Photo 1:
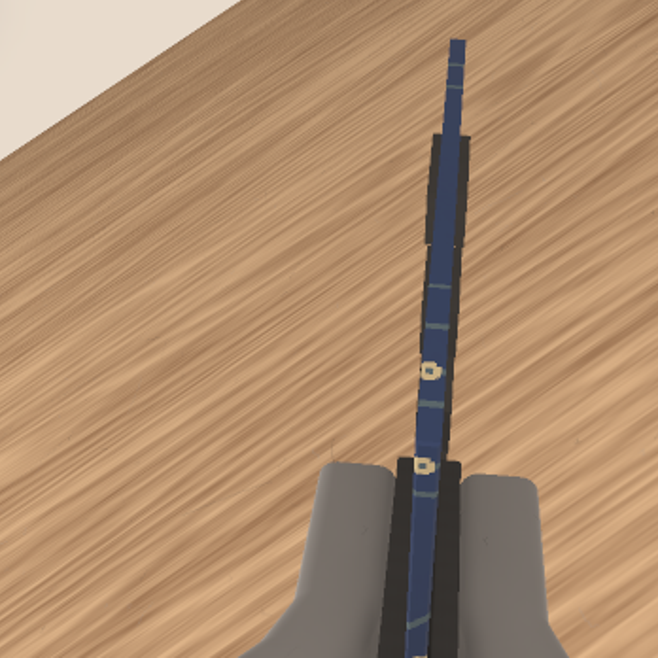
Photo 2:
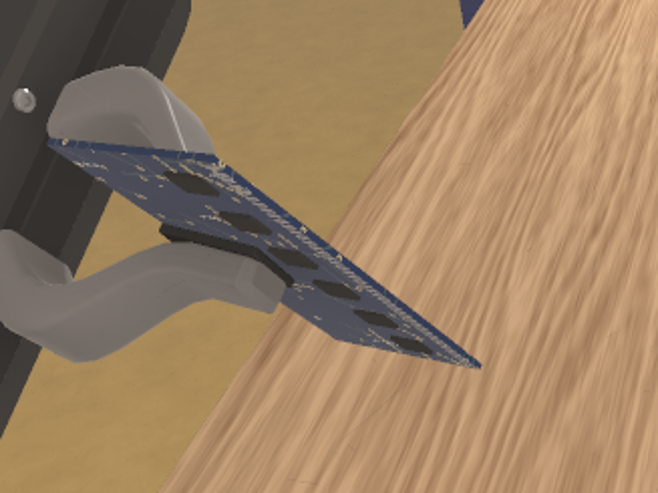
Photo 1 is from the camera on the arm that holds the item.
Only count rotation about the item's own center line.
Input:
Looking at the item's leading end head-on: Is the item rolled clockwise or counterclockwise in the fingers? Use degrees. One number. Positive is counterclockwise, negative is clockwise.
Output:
0.0
